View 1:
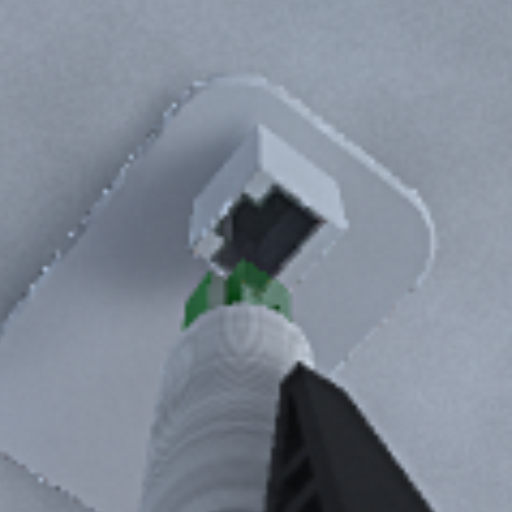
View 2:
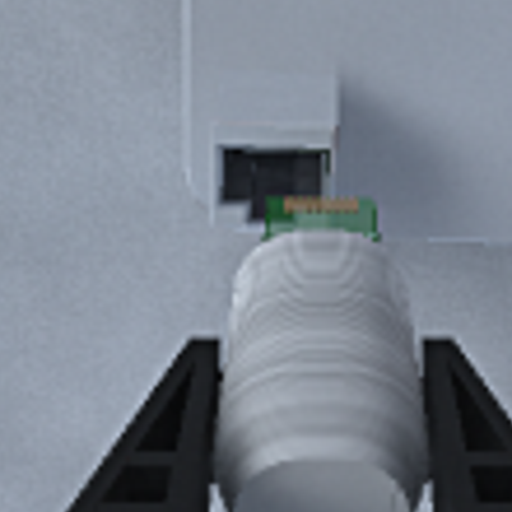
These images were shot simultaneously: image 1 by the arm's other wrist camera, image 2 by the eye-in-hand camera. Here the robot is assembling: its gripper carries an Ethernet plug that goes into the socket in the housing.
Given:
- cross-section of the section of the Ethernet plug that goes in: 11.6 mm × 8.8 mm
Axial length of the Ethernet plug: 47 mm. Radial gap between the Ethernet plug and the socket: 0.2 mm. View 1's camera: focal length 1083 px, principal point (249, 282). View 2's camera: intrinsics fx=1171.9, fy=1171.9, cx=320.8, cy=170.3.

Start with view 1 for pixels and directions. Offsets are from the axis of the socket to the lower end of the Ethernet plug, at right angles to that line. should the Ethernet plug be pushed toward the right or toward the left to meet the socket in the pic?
toward the right
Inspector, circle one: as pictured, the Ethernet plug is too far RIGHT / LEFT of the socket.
Left
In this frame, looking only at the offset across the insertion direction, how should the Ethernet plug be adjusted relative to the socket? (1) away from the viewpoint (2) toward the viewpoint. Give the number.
2
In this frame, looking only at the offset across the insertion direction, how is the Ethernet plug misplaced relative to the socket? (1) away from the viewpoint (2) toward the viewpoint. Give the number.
1
